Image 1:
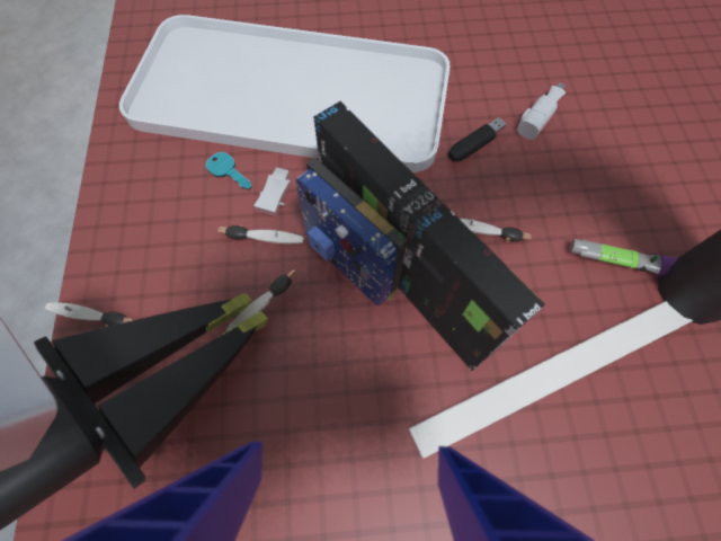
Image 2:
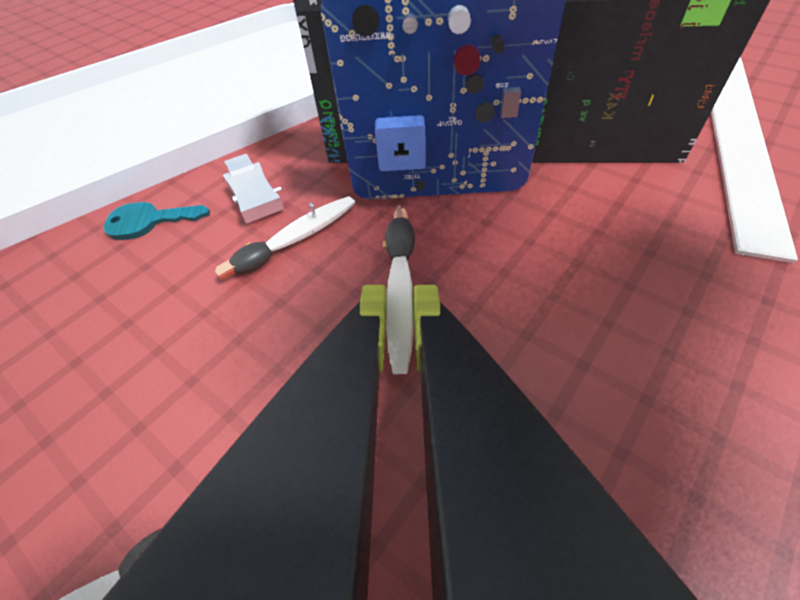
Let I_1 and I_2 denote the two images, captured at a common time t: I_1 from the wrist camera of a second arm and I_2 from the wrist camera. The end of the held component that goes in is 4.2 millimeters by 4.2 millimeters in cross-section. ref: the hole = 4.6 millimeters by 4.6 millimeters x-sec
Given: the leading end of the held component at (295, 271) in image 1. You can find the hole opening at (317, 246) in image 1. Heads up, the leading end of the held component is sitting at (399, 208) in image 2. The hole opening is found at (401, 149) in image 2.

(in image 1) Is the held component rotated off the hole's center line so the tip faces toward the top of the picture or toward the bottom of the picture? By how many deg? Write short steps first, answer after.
Tip at (295, 271)
30 mm back along its center line: (259, 304)
If it were straight, that would be at (257, 303)
The difference has a component of 2.7 px toward the bottom of the picture
At about 1.67 px/mm, that's 2.7 / 1.67 = 1.6 mm
Its back end leans asin(1.6 / 30) = 3° that way, so its tip points toward the top of the picture
Answer: up, 3°
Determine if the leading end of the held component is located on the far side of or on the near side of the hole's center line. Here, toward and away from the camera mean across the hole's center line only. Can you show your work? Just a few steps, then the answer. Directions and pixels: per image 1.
Image 1: tip at (295, 271), hole at (317, 246)
Image 2: tip at (399, 208), hole at (401, 149)
Let g be the gap along the axis, d the offset away from image 1's camera, and s the offset downward in image 1
s ≈ 2.9 mm
In image 1 it looks 19.7 mm out along the axis: 0.97 g + 0.25 d = 19.7
In image 2 it looks 18.6 mm out along the axis: 0.55 g + 0.77 d + 0.31 s = 18.6
Solving: g = 17.6 mm, d = 10.4 mm
Answer: far side
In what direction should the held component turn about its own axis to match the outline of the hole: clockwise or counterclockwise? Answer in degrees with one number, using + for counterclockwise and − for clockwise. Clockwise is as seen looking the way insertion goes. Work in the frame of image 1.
-8
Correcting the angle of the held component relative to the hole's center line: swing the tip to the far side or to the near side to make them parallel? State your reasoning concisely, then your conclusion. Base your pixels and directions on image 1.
If it were straight, the held component would be seen about 79° from end-on
It's seen about 91° from end-on
Its back end leans 91 - 79 = 12° to the far side, so its tip points to the near side
Answer: far side
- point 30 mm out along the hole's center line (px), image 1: (278, 278)
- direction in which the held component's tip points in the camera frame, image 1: [0.73, -0.68, 0.09]
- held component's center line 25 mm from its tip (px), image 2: (399, 273)
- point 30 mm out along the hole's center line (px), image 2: (403, 207)
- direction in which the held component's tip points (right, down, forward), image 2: [0.00, -0.90, 0.44]
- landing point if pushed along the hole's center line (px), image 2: (399, 175)
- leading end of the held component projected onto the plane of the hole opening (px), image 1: (317, 253)
